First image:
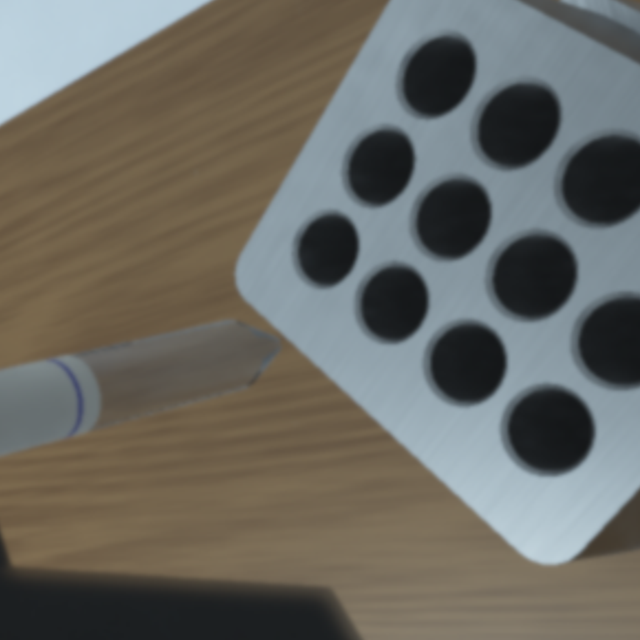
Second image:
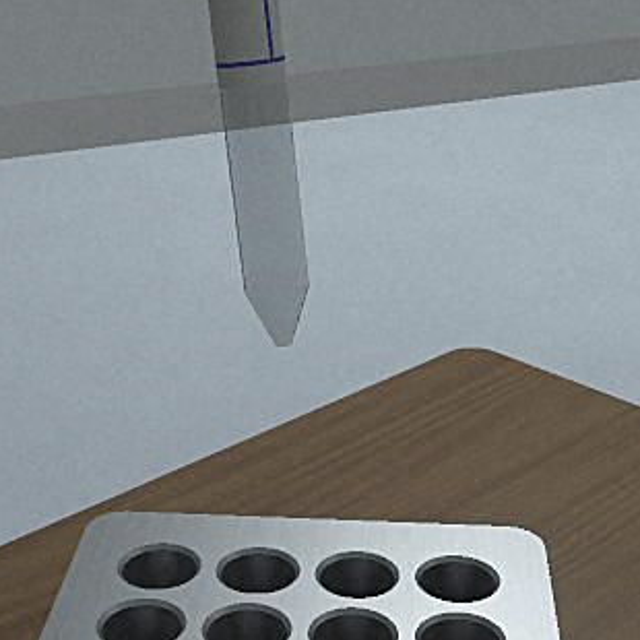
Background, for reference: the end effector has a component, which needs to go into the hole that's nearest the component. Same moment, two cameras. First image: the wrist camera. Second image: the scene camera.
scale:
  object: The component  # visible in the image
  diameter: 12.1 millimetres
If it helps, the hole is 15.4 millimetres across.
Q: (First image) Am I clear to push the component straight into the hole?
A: Not yet. Tilt the component's rear end 10 deg toward the top of the picture, pivoting on its tip. Move the component 2.8 mm toward the bottom of the picture and 4.7 mm nearer to the camera. Then slide it straight in.
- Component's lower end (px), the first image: [273, 345]
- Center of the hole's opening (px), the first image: [463, 362]
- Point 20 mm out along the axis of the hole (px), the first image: [402, 362]
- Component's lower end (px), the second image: [283, 344]
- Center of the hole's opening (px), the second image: [257, 570]
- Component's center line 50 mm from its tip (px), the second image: [251, 72]
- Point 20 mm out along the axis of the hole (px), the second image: [256, 485]
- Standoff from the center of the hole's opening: 50.3 mm
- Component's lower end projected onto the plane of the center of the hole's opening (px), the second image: [284, 569]
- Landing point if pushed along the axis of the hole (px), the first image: [441, 348]
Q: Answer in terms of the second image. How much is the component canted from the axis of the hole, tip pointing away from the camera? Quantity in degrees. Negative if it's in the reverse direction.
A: -8
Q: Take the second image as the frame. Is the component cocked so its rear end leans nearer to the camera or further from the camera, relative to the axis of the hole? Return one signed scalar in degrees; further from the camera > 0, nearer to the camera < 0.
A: 8
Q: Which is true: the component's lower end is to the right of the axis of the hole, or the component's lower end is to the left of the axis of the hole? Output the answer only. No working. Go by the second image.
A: Right
